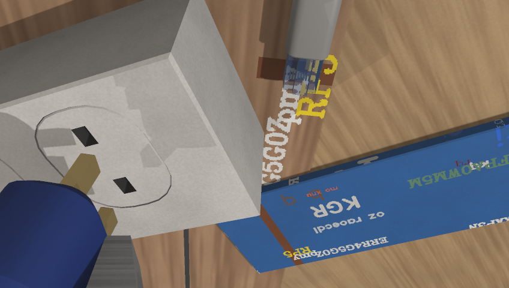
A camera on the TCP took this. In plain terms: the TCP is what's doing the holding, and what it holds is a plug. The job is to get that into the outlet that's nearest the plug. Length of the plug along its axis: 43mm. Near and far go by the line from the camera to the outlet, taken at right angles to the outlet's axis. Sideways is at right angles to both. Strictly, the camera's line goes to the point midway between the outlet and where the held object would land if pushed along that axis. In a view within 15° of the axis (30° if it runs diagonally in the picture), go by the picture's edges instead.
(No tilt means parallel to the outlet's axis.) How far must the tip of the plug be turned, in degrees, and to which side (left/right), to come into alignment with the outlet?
7 degrees, left
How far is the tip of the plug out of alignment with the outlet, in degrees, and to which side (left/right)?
7 degrees, right
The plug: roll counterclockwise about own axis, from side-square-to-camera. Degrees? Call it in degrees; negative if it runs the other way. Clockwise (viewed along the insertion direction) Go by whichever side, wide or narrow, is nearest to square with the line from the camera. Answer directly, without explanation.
32
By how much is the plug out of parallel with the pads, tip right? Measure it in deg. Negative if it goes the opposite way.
11
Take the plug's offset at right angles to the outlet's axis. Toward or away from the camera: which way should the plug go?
Away from the camera
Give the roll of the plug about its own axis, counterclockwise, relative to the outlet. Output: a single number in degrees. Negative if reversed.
-20
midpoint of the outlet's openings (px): [105, 162]
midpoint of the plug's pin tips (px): [101, 188]
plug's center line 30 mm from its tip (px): [44, 283]
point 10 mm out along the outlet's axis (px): [95, 186]
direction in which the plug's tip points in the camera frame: [0.19, -0.66, 0.72]
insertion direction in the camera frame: [0.05, -0.68, 0.74]
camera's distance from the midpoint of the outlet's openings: 14.0 cm
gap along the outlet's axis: 11.7 mm
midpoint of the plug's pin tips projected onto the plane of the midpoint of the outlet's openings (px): [113, 159]
